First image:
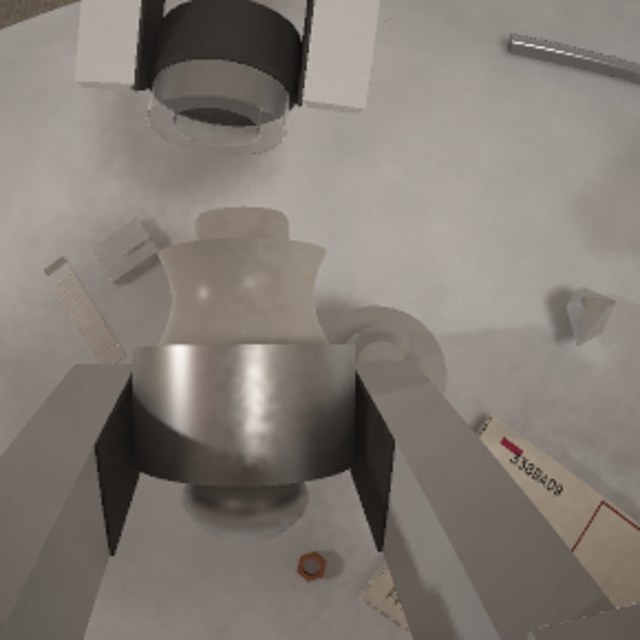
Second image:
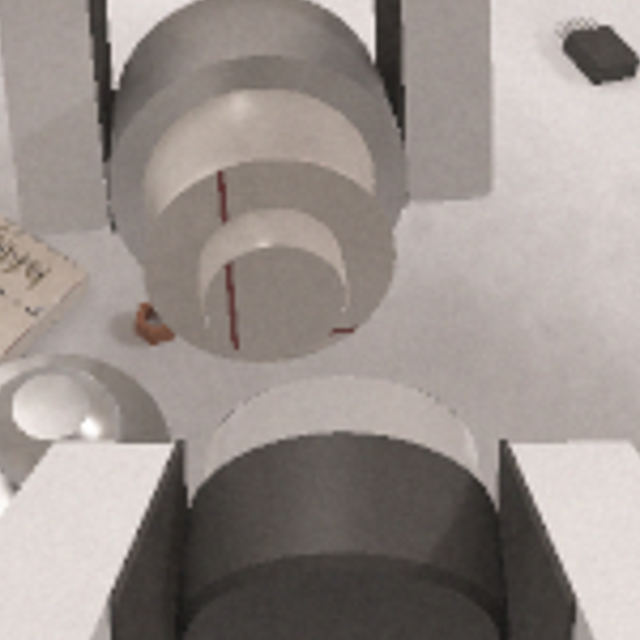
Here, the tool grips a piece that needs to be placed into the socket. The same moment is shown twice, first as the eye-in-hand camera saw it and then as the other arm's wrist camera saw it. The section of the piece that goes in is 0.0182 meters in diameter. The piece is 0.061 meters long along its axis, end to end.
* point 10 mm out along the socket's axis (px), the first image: [209, 171]
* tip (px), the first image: [241, 217]
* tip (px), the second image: [275, 303]
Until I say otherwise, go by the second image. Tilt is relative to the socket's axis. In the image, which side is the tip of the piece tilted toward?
Right
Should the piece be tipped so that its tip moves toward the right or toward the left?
Its tip should move toward the left.
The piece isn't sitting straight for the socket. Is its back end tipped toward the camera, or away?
Away
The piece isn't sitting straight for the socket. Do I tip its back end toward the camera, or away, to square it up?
Toward
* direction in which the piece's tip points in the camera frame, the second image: [0.13, 0.63, -0.77]
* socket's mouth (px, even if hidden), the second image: [342, 466]
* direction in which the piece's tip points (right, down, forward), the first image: [-0.01, -1.00, 0.07]
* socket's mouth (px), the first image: [215, 128]
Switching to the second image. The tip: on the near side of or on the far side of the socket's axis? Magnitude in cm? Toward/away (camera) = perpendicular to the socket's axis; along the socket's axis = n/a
near side, 0.50 cm
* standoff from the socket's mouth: 2.08 cm
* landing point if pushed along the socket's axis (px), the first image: [254, 121]
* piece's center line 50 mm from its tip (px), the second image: [247, 102]
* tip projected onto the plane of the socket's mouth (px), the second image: [267, 435]
